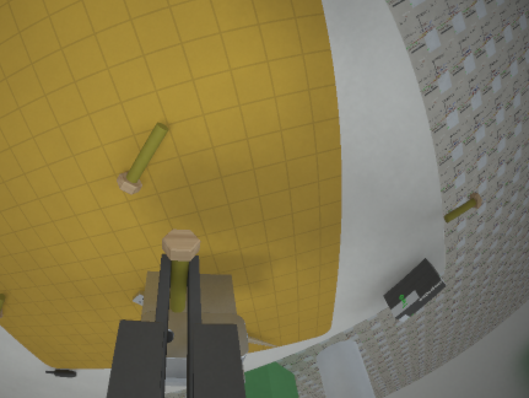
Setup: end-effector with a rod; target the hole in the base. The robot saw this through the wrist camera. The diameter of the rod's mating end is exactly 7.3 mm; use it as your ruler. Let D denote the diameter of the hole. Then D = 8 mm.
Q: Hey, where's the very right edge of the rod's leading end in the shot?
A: (185, 307)
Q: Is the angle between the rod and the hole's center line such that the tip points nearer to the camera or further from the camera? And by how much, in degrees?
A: Nearer, 1°
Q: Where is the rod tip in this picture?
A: (177, 306)
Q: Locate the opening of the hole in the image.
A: (165, 335)
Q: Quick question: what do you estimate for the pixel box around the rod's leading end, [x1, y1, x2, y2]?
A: [169, 301, 185, 312]
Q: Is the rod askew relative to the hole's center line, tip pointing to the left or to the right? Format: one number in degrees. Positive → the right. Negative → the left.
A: +1
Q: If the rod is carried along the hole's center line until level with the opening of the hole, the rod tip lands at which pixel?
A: (175, 330)
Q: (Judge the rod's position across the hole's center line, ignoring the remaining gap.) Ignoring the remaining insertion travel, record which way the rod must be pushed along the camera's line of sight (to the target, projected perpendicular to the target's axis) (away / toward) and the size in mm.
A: Toward, 3.9 mm
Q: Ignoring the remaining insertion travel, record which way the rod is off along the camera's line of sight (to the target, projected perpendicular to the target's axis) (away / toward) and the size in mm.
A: Away, 3.9 mm
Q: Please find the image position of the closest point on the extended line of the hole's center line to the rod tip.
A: (166, 312)
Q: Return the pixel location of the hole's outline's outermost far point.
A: (166, 329)
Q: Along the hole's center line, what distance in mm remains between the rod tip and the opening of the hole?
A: 21.8 mm
